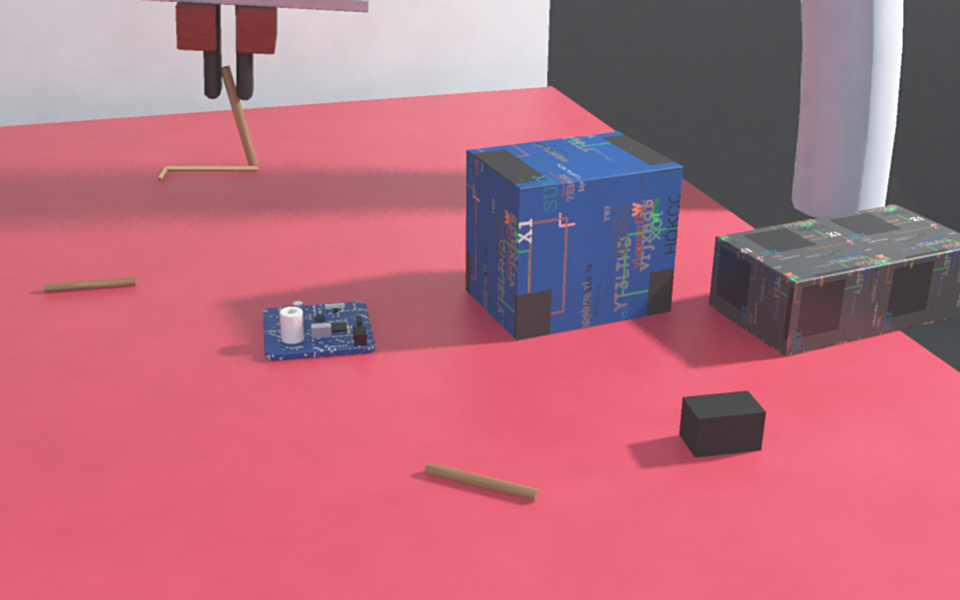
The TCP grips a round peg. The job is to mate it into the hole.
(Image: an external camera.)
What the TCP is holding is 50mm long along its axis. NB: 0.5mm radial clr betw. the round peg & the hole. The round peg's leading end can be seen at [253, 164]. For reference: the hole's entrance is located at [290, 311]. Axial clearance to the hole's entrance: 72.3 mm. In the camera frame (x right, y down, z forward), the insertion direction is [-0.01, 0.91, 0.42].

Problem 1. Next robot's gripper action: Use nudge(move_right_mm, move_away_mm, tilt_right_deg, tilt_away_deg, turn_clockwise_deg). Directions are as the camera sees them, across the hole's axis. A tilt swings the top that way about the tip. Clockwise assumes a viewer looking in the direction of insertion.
nudge(13.5, -23.0, 12, -1, 0)
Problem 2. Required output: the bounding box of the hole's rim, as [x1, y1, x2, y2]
[285, 308, 296, 313]
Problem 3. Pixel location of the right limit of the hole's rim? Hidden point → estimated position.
[296, 310]
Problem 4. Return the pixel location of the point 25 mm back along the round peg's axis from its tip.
[239, 116]
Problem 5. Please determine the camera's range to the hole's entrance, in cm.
60.8 cm
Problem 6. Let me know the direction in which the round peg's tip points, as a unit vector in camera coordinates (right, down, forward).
[0.20, 0.88, 0.43]
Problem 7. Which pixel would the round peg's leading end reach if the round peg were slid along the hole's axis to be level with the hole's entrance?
[263, 294]
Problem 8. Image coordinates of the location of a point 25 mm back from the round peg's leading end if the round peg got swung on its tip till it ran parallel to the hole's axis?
[249, 115]
